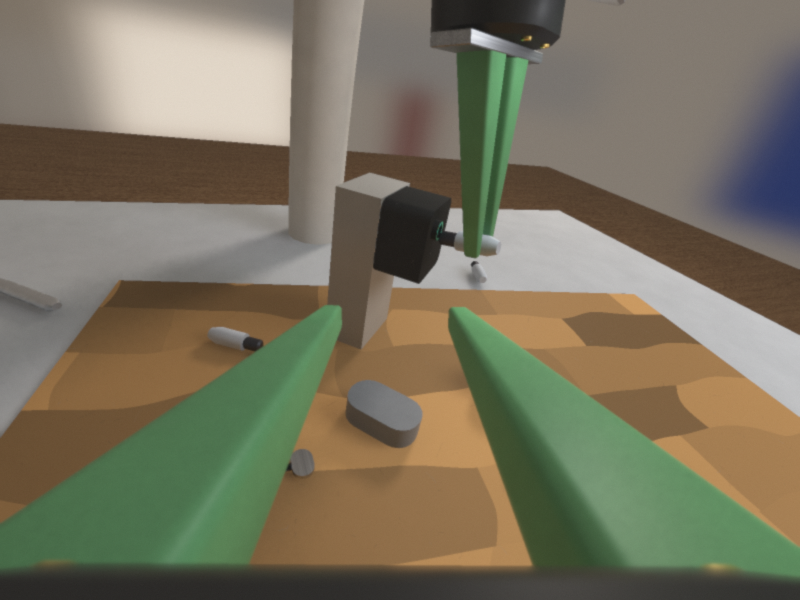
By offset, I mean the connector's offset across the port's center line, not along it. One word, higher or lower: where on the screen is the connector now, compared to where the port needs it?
lower
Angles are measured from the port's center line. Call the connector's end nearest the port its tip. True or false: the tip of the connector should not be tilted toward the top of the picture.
False
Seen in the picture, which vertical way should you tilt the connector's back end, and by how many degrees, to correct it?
Down, 5°
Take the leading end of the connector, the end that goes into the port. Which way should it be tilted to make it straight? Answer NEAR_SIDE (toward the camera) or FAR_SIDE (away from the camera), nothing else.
NEAR_SIDE
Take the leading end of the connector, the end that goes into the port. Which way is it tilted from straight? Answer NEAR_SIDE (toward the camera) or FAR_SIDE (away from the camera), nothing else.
FAR_SIDE
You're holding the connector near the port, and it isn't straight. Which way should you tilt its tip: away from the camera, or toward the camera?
toward
